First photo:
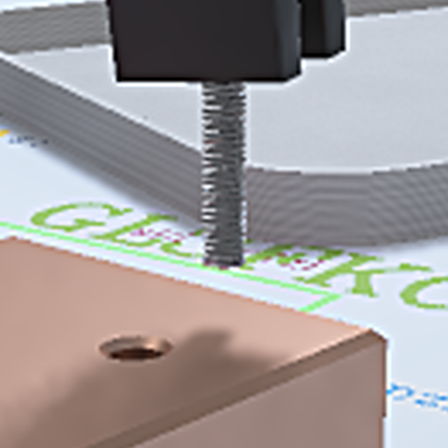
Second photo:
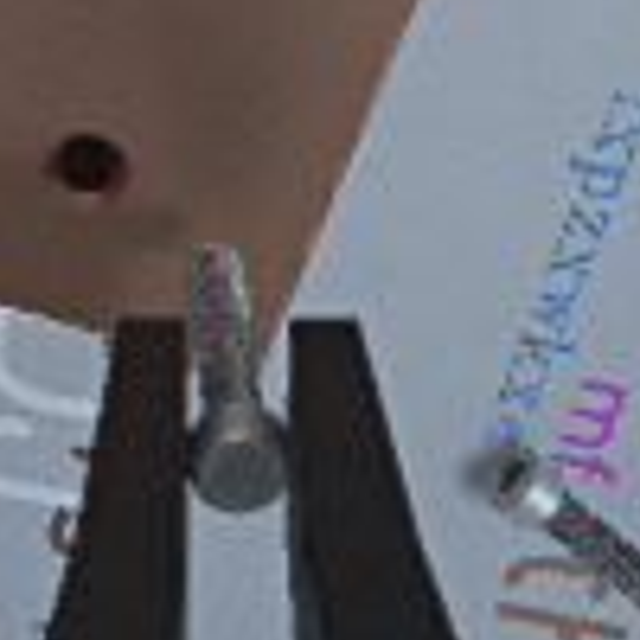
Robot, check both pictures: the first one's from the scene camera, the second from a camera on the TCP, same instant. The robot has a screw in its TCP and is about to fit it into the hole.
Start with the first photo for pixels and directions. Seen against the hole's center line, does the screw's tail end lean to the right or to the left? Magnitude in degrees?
right, 0.9 deg
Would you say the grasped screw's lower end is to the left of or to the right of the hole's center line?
right
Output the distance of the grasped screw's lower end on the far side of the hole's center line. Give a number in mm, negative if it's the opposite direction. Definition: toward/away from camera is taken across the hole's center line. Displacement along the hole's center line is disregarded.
+7.9
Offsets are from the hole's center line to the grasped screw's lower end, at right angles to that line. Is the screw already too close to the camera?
No
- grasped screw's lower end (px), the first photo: (223, 264)
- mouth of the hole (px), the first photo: (135, 348)
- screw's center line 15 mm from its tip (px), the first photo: (223, 127)
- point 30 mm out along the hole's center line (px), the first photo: (124, 66)
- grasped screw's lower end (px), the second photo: (212, 266)
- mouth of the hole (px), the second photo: (86, 170)
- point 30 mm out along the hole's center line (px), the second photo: (67, 369)
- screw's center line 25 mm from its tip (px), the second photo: (236, 441)
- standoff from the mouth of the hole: 6.7 mm
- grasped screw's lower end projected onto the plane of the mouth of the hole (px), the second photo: (212, 225)
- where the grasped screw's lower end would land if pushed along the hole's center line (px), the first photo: (224, 322)
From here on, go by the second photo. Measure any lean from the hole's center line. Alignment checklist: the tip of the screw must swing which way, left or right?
right
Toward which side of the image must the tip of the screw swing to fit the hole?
Right
